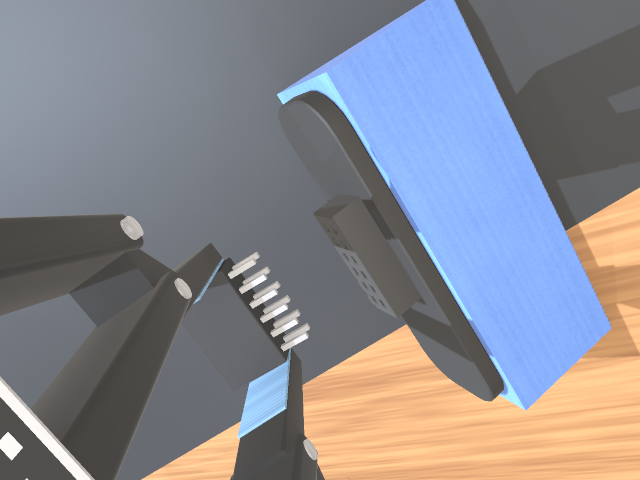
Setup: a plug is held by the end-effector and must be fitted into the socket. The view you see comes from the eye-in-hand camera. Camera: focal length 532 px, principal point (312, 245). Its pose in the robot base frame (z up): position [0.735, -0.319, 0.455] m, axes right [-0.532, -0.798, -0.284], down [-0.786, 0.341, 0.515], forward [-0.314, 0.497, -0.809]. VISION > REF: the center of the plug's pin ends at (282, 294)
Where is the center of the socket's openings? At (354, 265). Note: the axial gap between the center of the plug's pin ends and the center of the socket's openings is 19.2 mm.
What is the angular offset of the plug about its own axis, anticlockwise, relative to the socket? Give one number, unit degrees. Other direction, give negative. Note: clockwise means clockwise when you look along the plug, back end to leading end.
6
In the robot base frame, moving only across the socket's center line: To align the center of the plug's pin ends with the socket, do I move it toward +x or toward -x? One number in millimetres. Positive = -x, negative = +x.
3.0
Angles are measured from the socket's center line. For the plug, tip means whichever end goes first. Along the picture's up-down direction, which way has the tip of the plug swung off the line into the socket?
Downward
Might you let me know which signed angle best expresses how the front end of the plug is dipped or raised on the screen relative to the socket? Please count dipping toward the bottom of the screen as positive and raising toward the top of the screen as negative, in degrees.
+8°
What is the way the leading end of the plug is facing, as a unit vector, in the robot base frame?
[0.02, -0.95, -0.31]
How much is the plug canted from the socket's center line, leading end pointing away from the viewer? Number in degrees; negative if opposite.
-25
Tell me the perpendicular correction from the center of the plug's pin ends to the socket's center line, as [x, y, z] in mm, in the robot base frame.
[-3.0, -6.1, 6.4]
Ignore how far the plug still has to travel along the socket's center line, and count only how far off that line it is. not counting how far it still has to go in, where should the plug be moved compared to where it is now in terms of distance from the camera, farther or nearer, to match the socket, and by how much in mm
nearer, 7.1 mm
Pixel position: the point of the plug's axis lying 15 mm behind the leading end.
(238, 320)
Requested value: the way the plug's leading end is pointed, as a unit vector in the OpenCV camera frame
[0.83, -0.50, -0.23]
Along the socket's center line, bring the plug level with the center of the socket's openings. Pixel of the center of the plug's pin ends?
(335, 252)
